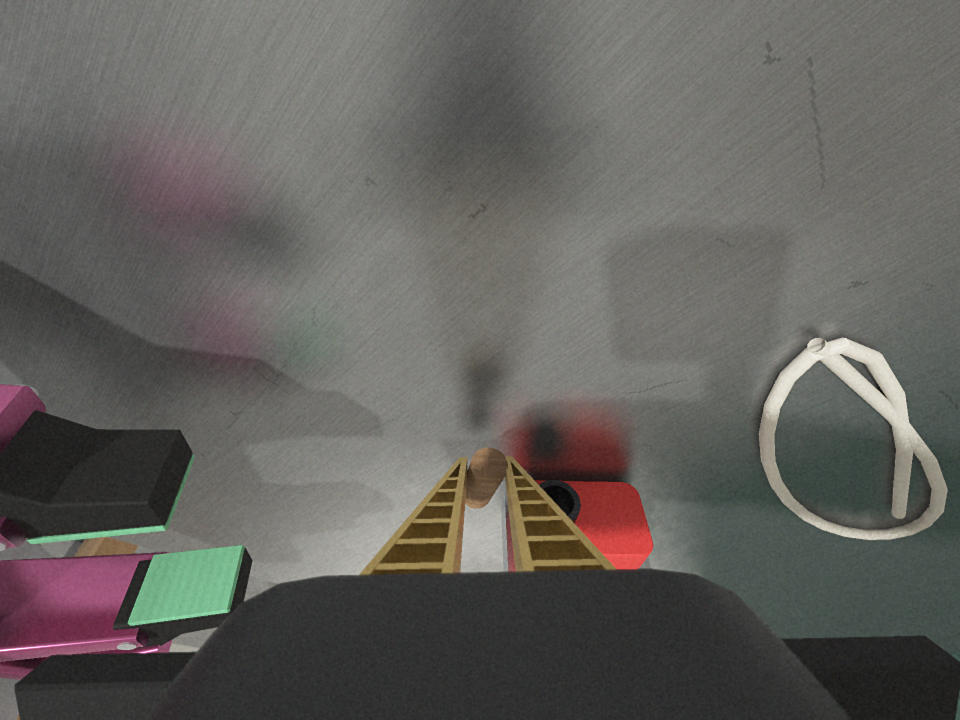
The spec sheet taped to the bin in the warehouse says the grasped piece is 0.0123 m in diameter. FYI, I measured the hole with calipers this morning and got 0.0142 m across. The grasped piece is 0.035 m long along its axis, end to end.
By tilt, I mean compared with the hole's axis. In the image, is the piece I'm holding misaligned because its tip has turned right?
No

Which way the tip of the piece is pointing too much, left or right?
It points too much to the left.

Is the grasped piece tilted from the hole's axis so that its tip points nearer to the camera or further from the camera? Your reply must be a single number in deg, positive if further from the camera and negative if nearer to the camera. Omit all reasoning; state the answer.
13.9

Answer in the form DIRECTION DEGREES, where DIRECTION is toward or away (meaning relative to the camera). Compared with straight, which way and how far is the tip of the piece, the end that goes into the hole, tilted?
away 13.9
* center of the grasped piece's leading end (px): (476, 492)
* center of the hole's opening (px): (556, 501)
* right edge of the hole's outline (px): (574, 505)
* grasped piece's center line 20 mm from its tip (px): (483, 478)
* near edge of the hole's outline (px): (554, 517)
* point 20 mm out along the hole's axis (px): (565, 473)
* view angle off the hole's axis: 31.2°
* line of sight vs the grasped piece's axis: 15.9°
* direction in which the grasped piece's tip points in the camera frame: [-0.14, 0.50, 0.86]
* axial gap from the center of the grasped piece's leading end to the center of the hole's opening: 0.31 cm
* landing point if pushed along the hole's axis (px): (475, 496)
